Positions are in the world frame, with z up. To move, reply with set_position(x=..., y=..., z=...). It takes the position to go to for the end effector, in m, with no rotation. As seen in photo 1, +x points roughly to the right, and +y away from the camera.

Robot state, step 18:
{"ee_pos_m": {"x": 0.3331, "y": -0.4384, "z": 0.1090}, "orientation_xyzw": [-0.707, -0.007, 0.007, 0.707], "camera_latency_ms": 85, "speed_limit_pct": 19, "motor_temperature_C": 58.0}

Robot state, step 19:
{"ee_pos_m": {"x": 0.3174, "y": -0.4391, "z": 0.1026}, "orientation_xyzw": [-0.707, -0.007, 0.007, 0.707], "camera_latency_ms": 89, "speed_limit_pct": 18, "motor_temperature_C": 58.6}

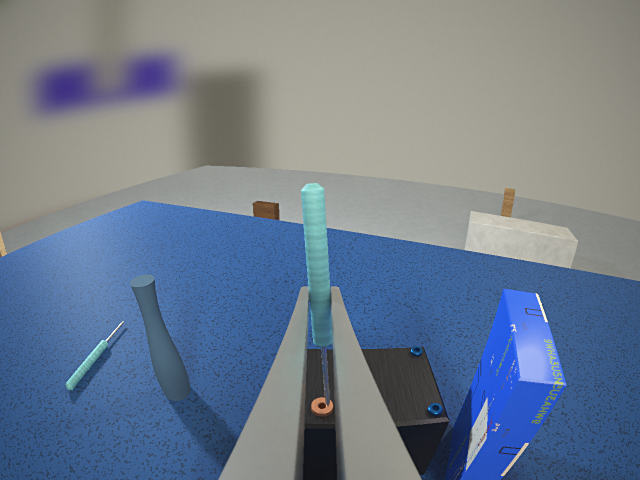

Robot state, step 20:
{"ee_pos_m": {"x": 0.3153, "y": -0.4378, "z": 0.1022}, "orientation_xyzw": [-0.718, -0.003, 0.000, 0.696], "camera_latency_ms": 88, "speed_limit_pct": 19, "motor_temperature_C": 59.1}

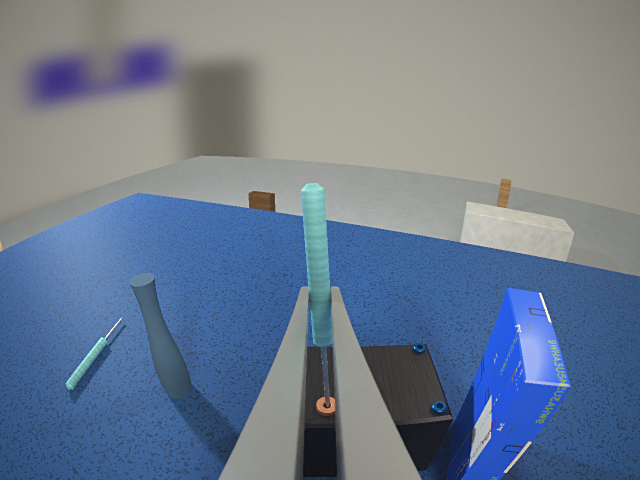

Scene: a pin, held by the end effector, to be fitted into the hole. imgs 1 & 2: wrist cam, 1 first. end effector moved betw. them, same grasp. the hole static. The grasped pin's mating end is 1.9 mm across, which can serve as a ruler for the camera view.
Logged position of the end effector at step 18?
{"x": 0.3331, "y": -0.4384, "z": 0.1090}

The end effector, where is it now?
{"x": 0.3153, "y": -0.4378, "z": 0.1022}

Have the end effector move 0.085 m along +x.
set_position(x=0.4003, y=-0.4378, z=0.1022)
